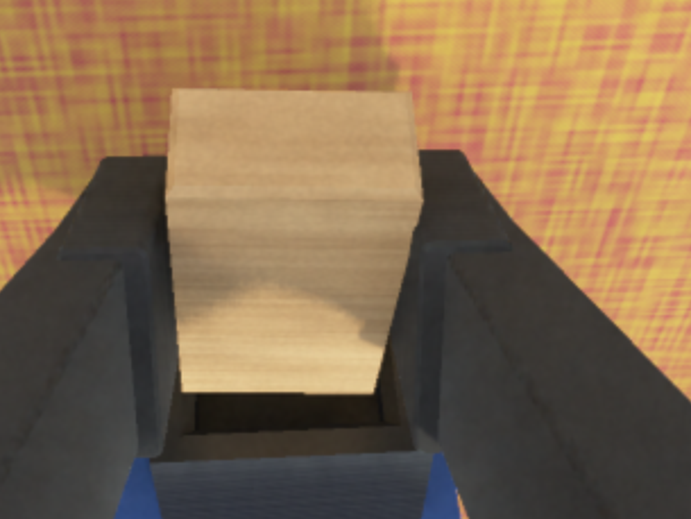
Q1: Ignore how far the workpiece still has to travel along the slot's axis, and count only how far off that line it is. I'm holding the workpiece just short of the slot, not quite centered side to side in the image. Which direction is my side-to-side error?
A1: Leftward.
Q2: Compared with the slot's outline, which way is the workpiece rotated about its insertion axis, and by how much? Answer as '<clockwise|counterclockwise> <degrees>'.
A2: clockwise 1.8
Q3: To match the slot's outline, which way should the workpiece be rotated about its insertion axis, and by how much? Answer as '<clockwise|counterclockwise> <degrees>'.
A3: counterclockwise 1.8
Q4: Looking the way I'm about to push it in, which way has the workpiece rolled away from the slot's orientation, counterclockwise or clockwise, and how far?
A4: Clockwise, 1.8°.
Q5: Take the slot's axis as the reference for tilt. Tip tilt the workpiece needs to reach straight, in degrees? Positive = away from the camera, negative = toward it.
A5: -7.8°
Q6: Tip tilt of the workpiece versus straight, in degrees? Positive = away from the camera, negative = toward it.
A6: +7.8°
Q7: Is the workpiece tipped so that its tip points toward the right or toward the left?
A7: Its tip points toward the left.
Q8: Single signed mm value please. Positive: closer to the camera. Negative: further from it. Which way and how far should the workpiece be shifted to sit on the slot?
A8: 1
